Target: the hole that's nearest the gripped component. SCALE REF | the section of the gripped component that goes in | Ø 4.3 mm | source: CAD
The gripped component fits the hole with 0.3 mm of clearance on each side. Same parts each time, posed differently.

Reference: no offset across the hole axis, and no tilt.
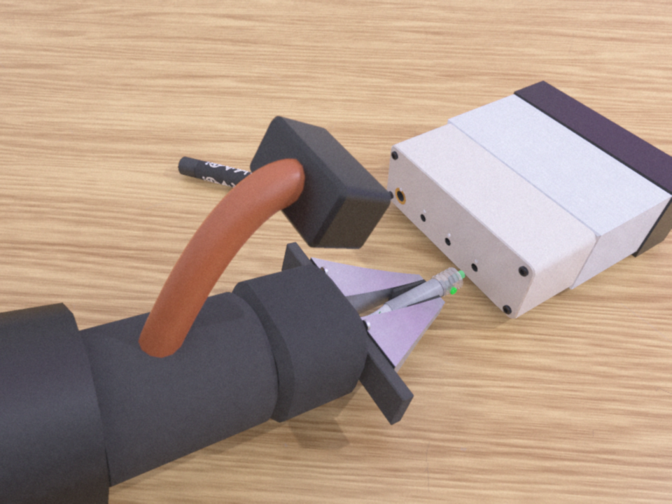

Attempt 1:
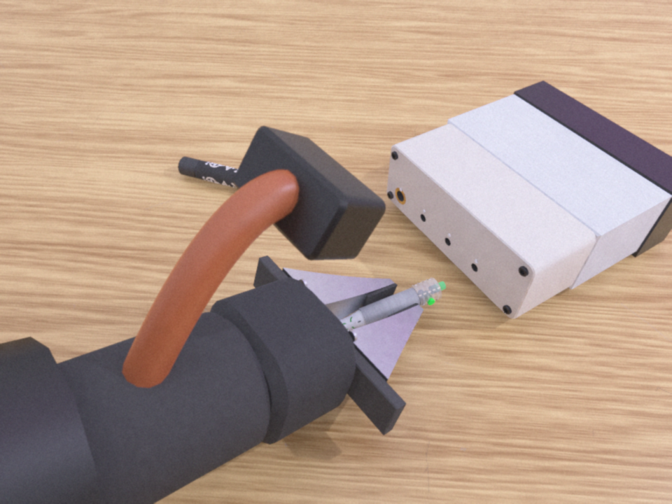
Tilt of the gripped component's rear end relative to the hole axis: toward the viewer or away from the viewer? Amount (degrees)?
7 degrees away

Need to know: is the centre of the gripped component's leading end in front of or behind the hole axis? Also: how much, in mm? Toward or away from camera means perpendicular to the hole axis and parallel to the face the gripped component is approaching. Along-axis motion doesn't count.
1 mm behind
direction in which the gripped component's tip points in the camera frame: [0.91, -0.34, 0.23]
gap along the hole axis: 21 mm

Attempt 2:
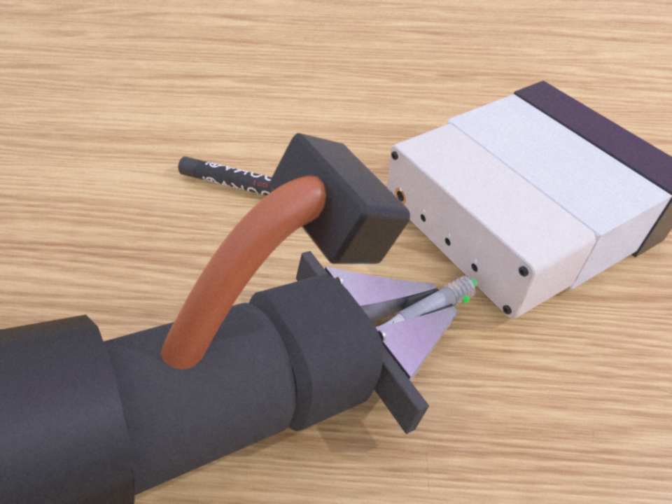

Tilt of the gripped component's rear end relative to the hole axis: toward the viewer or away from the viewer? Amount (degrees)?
1 degree away
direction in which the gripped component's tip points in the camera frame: [0.85, -0.40, 0.33]
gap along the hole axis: 3 mm

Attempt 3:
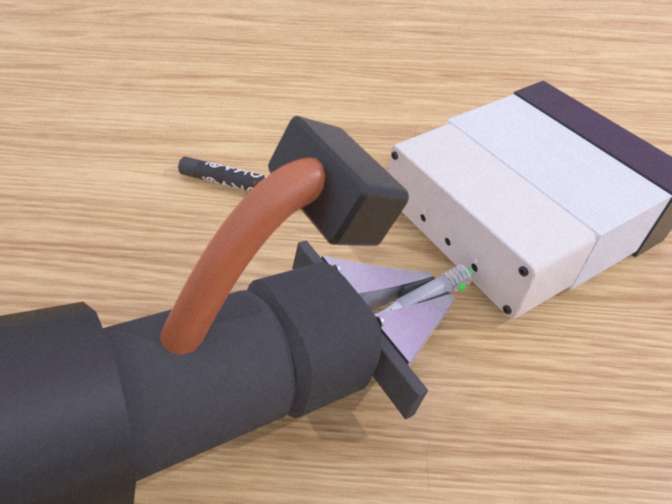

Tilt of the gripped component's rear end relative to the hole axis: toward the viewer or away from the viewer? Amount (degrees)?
0 degrees

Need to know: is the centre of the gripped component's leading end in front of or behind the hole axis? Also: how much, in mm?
2 mm behind
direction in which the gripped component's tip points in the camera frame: [0.85, -0.39, 0.36]
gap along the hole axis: 2 mm

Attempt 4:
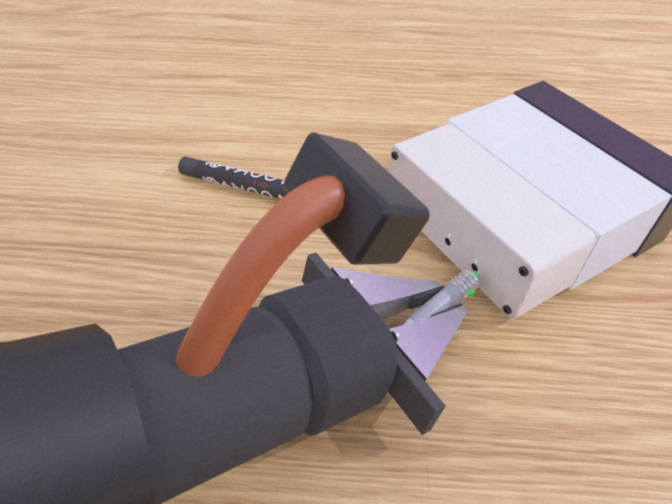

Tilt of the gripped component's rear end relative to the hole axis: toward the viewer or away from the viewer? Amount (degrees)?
1 degree toward
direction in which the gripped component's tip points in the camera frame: [0.76, -0.52, 0.38]
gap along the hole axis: 1 mm

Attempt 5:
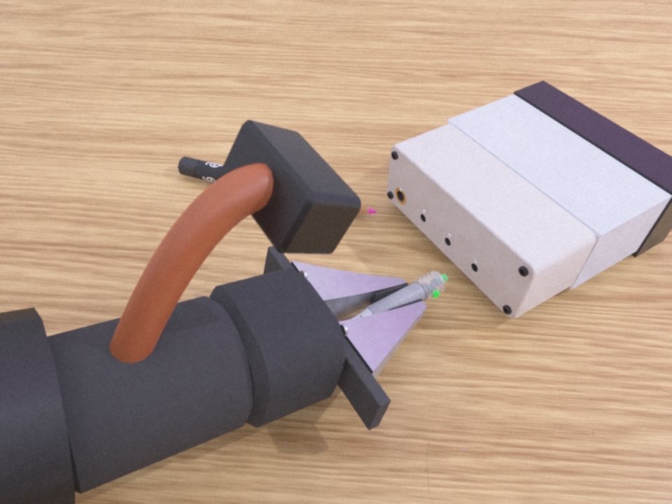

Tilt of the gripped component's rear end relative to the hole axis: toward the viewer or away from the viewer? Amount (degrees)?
0 degrees

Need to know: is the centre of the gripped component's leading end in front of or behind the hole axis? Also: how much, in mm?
2 mm behind
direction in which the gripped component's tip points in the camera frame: [0.85, -0.39, 0.35]
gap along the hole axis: 18 mm

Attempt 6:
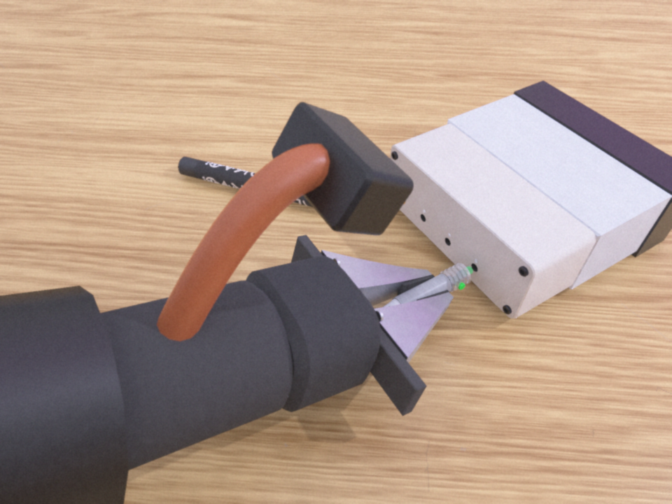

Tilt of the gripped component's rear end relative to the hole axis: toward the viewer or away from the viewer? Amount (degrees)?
0 degrees

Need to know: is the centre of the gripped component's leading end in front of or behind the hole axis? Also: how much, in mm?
0 mm
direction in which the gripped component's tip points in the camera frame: [0.85, -0.38, 0.35]
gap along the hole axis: 3 mm

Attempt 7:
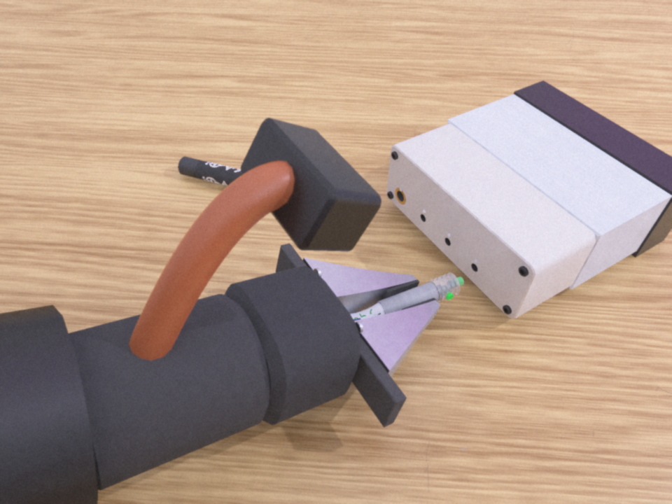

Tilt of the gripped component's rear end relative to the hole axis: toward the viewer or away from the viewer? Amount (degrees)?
3 degrees away

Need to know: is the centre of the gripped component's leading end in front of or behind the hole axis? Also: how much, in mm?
1 mm in front
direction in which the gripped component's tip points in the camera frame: [0.91, -0.31, 0.28]
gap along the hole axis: 12 mm
